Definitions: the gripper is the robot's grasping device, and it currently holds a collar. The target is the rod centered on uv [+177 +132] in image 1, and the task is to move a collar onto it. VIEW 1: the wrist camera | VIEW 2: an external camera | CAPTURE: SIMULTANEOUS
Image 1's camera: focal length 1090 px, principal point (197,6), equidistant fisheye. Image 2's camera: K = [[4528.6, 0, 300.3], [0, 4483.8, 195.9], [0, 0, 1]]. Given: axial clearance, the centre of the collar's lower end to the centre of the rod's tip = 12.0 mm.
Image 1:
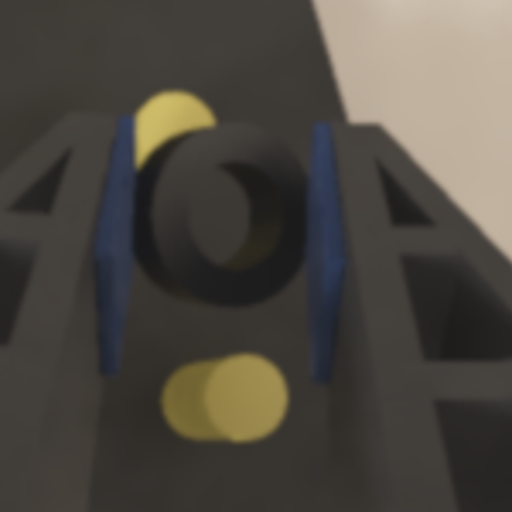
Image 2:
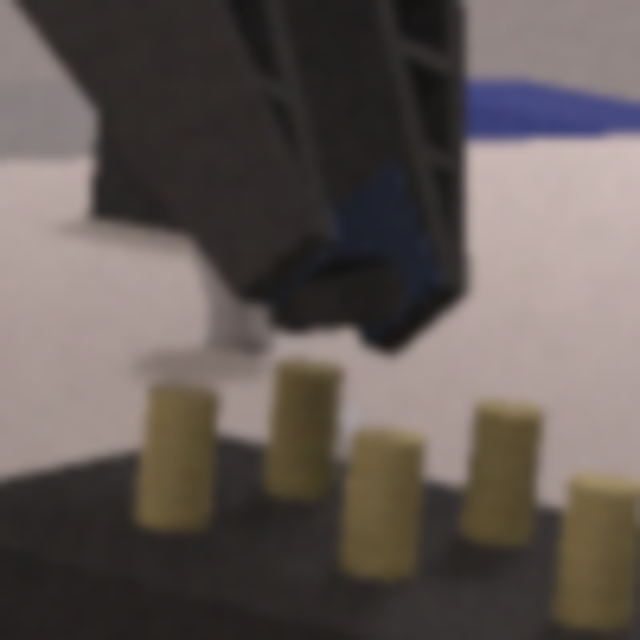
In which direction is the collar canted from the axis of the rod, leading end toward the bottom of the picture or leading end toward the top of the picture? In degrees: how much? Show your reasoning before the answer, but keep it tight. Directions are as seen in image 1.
Leading end at (205,216)
10 mm back along its center line: (258,214)
If it were straight, that would be at (240,195)
The difference has a component of 17.6 px toward the bottom of the picture
At about 11.21 px/mm, that's 17.6 / 11.21 = 1.6 mm
Its back end leans asin(1.6 / 10) = 9° that way, so its leading end points toward the top of the picture
=> Up, 9°

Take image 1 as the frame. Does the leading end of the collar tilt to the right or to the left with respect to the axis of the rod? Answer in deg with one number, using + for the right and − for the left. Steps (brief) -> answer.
Leading end at (205,216)
10 mm back along its center line: (258,214)
If it were straight, that would be at (240,195)
The difference has a component of 19.8 px to the right
At about 10.84 px/mm, that's 19.8 / 10.84 = 1.8 mm
Its back end leans asin(1.8 / 10) = 10° that way, so its leading end points to the left
=> -10

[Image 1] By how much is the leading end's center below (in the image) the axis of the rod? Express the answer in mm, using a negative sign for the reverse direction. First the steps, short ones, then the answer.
Leading end at (205,216), rod at (177,132)
Gap along the axis ≈ 12.0 mm
Pushed straight on, it lands at (170,237)
Its miss has a component of 104.8 px toward the bottom of the picture
Scale that way ≈ 9.1 px/mm
Offset = 104.8 / 9.1 = 11.5 mm
=> +11.5
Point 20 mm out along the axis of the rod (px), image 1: (238,77)
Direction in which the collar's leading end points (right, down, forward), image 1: [-0.46, 0.18, 0.87]
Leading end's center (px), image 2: (337,318)
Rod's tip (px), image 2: (389,435)
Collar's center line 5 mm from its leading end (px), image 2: (331,278)
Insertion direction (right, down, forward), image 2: [-0.10, 0.98, 0.14]
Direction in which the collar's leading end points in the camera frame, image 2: [0.15, 0.98, 0.15]
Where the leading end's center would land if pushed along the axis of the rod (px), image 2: (327,415)
